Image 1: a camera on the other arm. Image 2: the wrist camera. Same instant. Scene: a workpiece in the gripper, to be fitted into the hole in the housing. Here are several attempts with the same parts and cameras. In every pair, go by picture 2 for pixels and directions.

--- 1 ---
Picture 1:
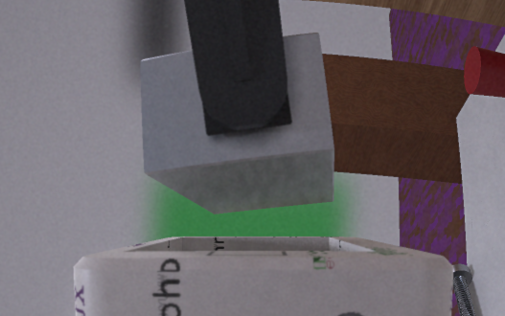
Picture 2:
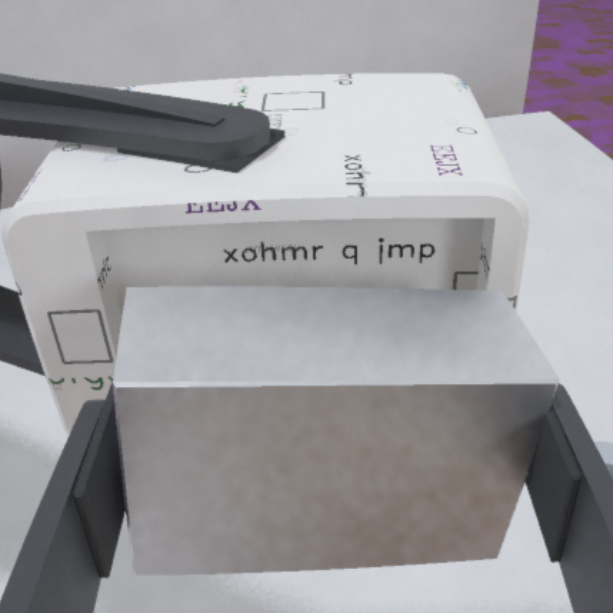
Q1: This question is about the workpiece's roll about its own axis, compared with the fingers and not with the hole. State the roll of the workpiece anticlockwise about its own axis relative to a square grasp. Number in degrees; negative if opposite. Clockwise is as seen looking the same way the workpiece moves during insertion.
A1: -7

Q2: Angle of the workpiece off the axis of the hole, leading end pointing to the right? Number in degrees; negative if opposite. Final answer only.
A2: -8

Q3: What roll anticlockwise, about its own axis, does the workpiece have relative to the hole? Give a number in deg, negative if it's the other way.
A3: -7

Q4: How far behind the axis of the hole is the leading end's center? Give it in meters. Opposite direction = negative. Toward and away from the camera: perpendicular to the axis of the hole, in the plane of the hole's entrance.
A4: 0.0011

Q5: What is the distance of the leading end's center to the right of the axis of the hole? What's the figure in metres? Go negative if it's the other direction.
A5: 0.0030

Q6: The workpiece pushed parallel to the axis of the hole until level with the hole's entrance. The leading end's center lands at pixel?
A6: (312, 336)

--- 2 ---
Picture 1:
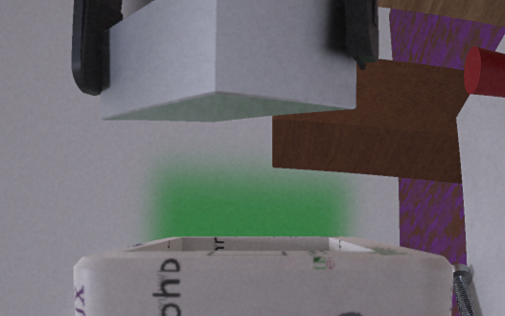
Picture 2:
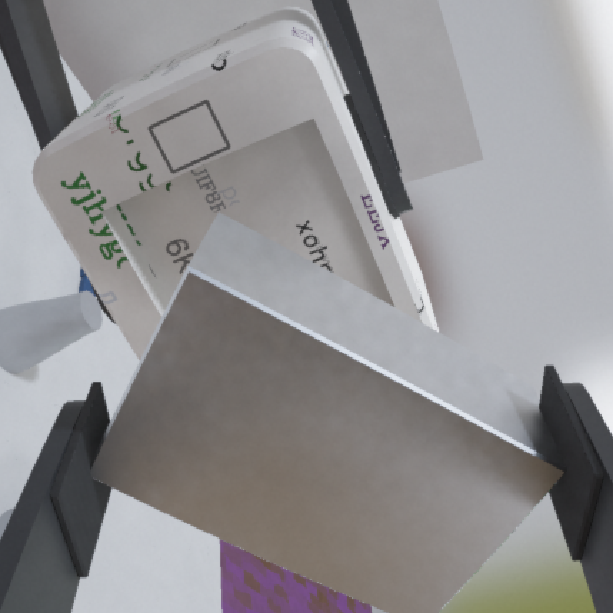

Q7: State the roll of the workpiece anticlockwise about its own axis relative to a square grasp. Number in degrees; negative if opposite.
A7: -32

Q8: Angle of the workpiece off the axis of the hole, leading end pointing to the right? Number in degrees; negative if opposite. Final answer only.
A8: 3

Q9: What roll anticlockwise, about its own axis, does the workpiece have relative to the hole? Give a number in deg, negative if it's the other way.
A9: 38

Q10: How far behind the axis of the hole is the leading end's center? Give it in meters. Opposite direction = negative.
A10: -0.0022

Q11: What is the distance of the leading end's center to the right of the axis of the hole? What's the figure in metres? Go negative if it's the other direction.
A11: 0.0092

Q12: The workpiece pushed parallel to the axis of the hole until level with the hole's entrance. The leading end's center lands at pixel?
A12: (324, 300)

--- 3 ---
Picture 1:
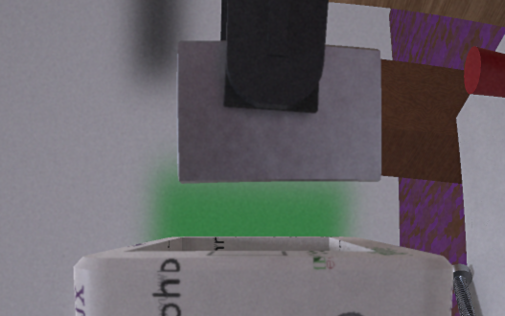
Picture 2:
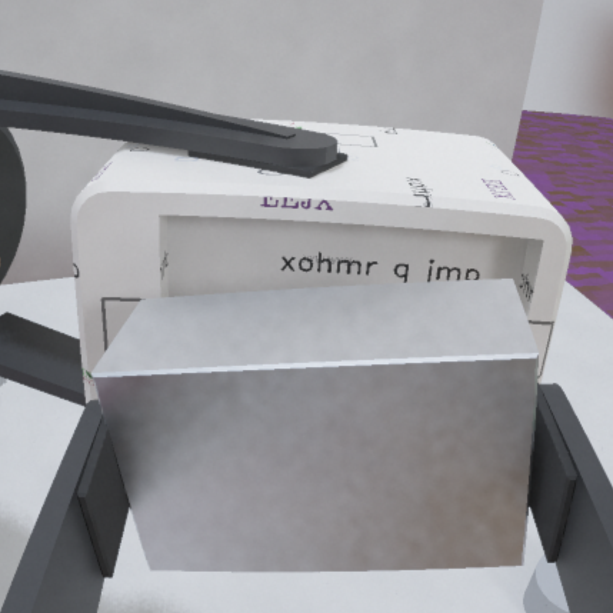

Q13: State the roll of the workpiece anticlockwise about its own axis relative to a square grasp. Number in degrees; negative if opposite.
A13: 4

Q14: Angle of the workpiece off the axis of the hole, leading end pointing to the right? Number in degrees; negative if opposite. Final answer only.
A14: 6

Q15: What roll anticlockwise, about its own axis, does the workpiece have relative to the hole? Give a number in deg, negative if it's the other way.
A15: 10

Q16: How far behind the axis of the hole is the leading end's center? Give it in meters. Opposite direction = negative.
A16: 0.0007

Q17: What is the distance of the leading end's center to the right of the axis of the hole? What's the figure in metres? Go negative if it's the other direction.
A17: -0.0026

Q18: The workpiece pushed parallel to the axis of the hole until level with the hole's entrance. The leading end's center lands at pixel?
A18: (330, 344)
